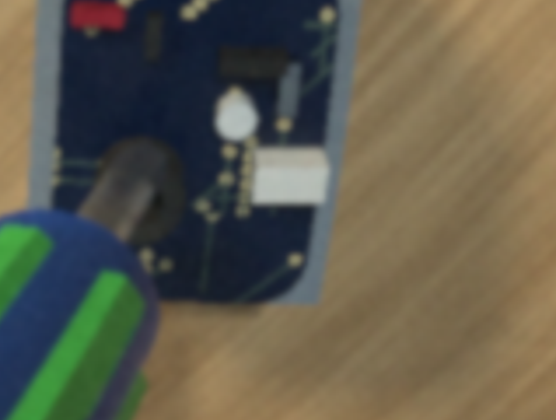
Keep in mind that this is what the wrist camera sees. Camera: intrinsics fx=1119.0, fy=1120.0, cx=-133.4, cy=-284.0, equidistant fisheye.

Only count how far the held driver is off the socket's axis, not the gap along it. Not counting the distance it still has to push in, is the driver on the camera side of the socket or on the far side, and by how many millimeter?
On the camera side, 7.9 mm.
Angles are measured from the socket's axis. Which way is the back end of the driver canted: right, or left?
It's canted left.
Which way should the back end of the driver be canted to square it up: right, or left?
It should be canted right.
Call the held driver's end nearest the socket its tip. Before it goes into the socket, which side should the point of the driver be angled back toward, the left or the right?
It should be angled back toward the left.
